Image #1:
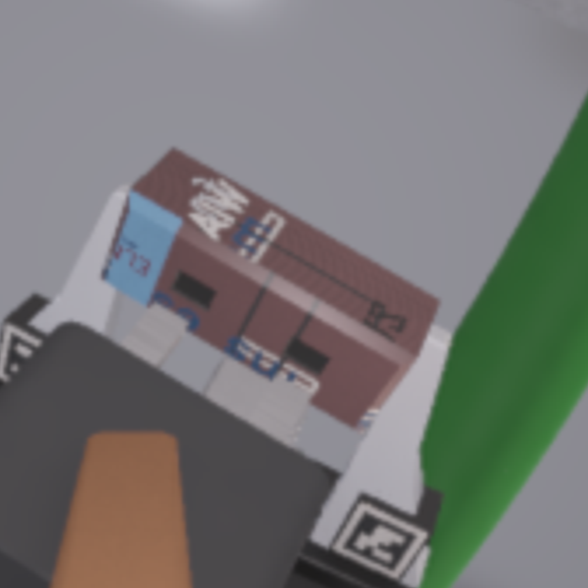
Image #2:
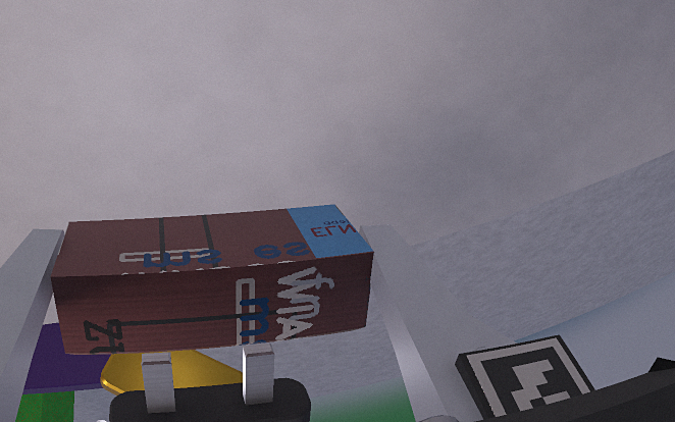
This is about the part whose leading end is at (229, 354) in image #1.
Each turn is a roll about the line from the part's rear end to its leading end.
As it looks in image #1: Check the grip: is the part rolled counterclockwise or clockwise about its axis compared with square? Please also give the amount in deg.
Clockwise, 18°

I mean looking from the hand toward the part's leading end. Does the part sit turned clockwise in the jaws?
Yes

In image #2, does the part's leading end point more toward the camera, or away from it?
Toward

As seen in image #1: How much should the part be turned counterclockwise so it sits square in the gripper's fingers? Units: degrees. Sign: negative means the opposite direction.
+18

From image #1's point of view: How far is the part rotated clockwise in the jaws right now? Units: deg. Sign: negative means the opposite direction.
+18
